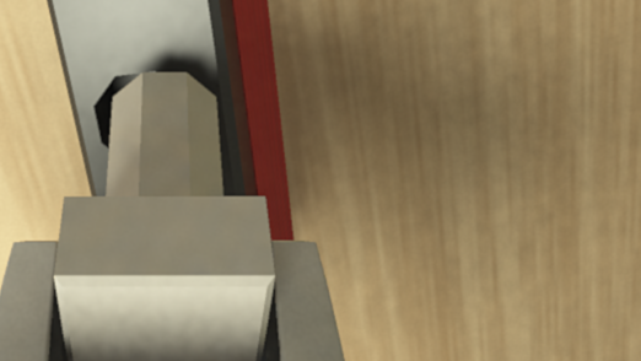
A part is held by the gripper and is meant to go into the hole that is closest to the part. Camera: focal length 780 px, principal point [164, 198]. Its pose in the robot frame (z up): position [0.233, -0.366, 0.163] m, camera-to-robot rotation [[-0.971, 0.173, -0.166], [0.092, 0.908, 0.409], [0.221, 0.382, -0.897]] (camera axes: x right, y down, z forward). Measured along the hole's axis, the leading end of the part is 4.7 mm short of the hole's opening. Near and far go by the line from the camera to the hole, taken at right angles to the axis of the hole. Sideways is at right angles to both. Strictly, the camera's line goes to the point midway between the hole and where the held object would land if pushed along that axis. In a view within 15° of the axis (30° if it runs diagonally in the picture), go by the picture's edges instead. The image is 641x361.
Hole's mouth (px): [143, 120]
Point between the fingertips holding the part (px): [164, 250]
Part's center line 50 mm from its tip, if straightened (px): [94, 247]
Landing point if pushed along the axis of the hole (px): [168, 100]
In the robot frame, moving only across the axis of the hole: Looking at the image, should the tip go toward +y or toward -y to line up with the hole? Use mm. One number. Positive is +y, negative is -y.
3.8
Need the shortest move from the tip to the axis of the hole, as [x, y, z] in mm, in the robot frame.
[4.8, 3.8, -2.2]
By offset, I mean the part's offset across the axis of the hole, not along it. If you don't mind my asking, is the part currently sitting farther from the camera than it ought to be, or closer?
closer
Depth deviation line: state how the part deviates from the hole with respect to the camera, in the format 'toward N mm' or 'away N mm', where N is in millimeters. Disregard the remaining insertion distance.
toward 6.0 mm
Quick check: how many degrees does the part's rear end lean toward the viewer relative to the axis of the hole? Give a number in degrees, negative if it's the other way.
-13
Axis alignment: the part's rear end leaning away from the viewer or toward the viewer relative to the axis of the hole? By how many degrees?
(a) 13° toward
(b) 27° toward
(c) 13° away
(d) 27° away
c
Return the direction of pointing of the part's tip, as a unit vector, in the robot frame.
[-0.24, -0.37, -0.90]
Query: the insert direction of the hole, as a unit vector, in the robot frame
[-0.39, -0.03, -0.92]
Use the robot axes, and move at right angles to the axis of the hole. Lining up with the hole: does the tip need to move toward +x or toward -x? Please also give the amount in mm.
+x, 4.8 mm
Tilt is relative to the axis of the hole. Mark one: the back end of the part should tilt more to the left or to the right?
left
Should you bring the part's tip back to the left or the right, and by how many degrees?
The right, 17°
